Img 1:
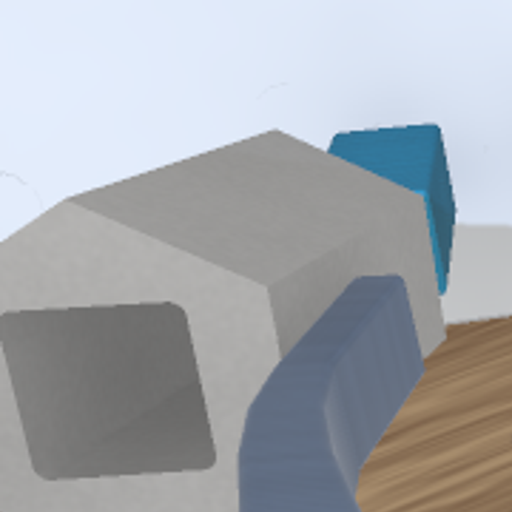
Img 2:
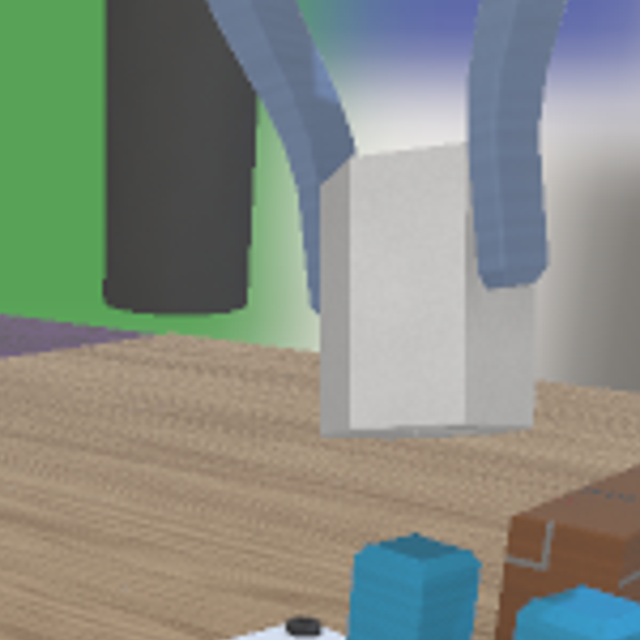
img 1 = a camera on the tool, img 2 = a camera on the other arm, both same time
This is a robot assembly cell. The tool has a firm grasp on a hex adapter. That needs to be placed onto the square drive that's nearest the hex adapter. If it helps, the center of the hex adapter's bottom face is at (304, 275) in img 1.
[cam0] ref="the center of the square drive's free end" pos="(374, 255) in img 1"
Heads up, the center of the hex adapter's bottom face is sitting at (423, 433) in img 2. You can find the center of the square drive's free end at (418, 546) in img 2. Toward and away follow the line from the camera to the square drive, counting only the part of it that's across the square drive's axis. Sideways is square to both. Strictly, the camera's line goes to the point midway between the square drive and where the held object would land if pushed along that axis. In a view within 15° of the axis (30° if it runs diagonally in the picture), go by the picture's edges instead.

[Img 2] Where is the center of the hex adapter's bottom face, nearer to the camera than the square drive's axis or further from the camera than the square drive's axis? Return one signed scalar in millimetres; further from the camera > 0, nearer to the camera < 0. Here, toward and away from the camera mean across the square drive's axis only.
5.8
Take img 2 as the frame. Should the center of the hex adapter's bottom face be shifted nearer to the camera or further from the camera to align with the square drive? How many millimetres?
Nearer, 5.8 mm
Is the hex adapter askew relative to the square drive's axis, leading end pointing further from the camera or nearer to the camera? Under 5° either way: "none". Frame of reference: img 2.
Nearer
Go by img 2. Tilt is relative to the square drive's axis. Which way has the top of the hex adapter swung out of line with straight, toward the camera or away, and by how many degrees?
Away from the camera, 15°
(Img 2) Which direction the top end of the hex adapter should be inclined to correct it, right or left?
It should be inclined to the right.
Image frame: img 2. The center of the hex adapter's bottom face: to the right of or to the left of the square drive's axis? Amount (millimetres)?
Left, 1.0 mm
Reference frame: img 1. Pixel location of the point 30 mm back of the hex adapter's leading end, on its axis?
(140, 373)
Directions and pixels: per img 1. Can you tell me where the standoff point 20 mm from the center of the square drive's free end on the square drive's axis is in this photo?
(356, 326)
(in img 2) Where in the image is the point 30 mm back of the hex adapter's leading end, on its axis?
(424, 206)
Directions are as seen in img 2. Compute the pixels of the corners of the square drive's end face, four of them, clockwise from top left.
(363, 543), (414, 531), (474, 550), (423, 563)
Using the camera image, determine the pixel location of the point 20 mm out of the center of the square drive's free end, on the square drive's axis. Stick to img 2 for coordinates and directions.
(434, 399)
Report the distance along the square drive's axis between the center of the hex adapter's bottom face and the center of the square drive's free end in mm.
14.4 mm
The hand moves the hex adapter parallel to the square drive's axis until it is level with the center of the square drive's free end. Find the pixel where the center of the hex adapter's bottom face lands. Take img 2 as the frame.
(412, 534)
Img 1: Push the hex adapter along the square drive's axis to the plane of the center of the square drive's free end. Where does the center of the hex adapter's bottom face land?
(323, 228)
